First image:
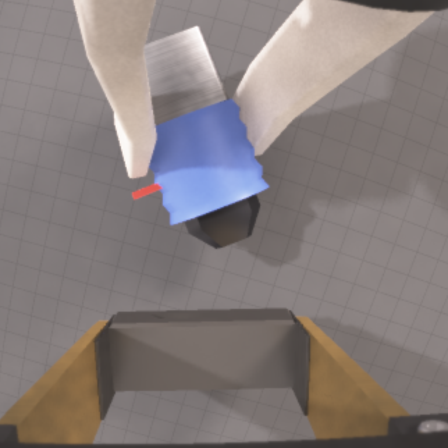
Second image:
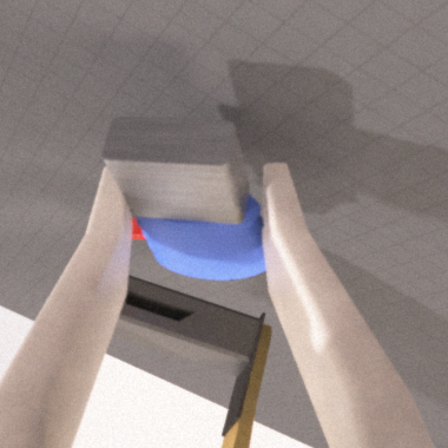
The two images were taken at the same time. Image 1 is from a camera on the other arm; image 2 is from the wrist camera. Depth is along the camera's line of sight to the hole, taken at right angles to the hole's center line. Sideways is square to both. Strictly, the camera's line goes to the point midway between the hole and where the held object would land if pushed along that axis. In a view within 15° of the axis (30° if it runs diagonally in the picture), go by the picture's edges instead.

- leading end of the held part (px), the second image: (219, 275)
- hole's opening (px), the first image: (188, 315)
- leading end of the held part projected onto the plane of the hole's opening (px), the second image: (208, 298)
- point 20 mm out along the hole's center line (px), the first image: (186, 252)
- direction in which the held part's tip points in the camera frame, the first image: [0.36, 0.89, 0.29]
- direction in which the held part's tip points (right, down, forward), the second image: [0.19, 0.51, 0.84]
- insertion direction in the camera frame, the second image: [-0.13, 0.42, 0.90]
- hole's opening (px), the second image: (155, 306)
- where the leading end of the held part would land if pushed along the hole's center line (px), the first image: (234, 307)

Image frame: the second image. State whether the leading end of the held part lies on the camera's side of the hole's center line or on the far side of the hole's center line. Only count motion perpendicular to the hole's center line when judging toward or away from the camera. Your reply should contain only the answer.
far side

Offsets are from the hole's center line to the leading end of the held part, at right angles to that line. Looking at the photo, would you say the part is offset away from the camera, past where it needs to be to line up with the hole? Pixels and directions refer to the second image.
Yes
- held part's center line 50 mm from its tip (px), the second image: (183, 181)

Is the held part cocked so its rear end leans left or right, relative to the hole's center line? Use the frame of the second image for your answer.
left
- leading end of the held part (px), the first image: (234, 242)

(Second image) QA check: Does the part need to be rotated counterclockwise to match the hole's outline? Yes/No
No

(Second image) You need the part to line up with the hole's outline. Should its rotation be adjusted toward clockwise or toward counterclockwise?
It should be adjusted toward clockwise.

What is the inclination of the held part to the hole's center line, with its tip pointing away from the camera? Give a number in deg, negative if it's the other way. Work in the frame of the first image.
0

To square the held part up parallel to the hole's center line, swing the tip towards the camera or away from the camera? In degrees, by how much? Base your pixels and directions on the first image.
0°

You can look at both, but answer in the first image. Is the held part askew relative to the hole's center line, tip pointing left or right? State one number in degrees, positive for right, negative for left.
20
